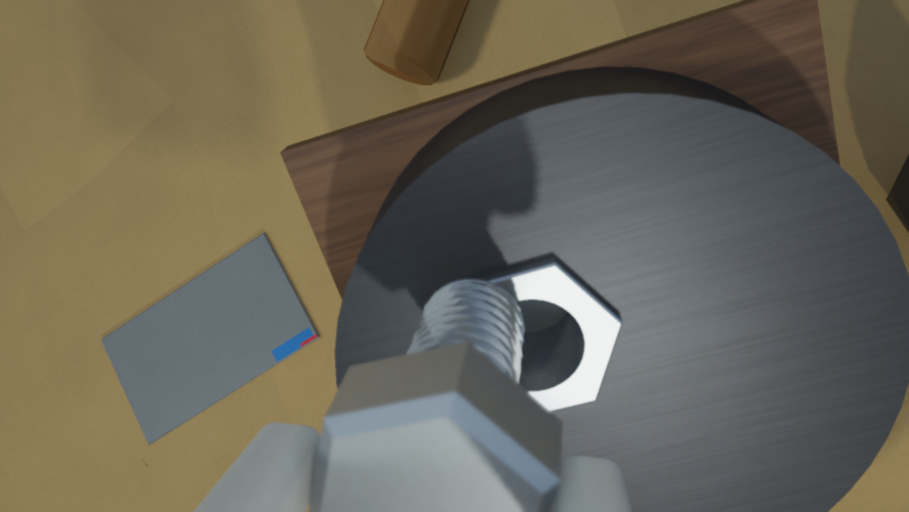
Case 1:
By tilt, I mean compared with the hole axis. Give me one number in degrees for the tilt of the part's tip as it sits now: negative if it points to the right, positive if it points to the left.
-5.2°
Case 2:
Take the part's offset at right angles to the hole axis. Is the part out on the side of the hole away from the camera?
No
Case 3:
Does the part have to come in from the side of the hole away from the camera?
No
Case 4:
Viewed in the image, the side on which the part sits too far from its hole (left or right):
Left
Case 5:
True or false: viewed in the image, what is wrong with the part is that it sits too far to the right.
False
